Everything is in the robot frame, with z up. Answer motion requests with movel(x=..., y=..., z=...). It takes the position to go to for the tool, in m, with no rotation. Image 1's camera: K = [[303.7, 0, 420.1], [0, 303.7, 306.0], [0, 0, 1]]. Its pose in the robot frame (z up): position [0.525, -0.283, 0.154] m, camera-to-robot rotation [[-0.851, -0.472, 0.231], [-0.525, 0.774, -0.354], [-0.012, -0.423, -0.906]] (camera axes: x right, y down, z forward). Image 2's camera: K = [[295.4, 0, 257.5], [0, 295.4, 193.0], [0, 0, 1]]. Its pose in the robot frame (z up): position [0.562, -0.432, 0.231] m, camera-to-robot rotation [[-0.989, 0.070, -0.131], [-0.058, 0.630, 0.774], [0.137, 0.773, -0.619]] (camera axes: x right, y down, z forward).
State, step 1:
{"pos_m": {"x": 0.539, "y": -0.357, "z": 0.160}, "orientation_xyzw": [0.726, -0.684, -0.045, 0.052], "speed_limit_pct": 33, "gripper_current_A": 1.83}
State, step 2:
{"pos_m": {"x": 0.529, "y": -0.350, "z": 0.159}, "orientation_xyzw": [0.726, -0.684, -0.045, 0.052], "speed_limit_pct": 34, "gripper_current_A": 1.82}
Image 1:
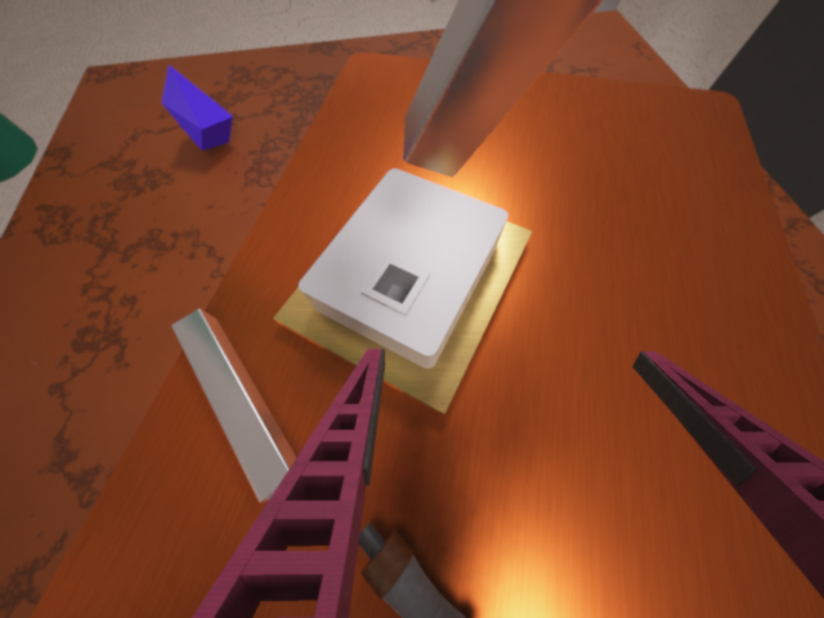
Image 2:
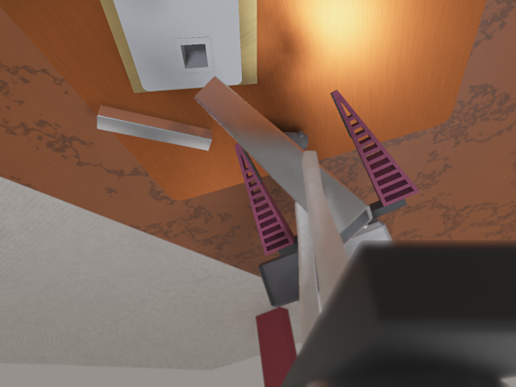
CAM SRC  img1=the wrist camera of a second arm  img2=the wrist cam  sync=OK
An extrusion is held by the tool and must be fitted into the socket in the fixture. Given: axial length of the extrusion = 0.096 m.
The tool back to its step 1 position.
movel(x=0.539, y=-0.357, z=0.160)
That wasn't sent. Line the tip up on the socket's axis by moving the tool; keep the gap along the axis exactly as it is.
movel(x=0.539, y=-0.338, z=0.159)
